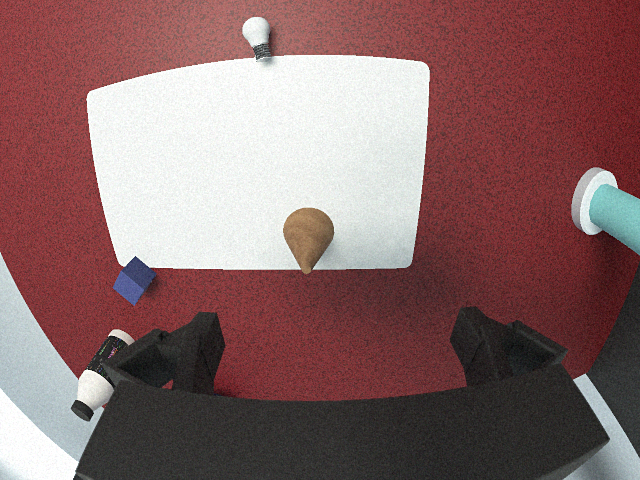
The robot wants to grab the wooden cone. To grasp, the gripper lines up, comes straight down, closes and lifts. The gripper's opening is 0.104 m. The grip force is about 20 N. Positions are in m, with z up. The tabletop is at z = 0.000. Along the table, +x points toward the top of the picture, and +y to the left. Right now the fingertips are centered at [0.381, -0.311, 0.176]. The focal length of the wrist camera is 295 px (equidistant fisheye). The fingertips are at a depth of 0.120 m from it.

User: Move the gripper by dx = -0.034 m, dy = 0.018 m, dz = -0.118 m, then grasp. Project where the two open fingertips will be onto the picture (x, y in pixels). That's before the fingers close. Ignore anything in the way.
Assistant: [245, 262] and [370, 262]

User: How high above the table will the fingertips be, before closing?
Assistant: 0.058 m

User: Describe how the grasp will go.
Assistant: It's held firmly, and lifts cleanly.

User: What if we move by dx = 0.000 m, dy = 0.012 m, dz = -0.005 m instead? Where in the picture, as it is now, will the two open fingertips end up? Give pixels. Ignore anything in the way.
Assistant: [200, 320] and [427, 319]

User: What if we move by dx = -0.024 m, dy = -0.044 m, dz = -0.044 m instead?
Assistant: [320, 310] and [479, 302]

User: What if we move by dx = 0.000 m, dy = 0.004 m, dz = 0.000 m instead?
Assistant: [213, 329] and [447, 325]

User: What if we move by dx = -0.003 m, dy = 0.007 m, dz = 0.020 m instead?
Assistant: [194, 366] and [453, 362]

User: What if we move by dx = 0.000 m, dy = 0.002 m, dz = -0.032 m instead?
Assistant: [233, 289] and [429, 286]

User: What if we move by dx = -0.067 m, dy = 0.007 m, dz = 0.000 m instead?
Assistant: [234, 410] and [410, 407]

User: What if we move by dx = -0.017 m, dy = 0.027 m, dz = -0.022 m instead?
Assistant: [191, 322] and [384, 324]

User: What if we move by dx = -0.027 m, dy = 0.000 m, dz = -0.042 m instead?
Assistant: [247, 316] and [418, 313]
